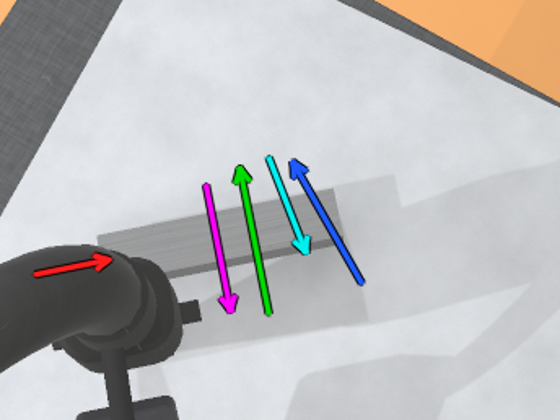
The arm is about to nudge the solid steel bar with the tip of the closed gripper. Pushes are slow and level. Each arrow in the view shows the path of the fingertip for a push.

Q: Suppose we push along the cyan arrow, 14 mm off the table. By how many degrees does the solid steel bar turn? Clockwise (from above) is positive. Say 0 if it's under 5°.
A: 29
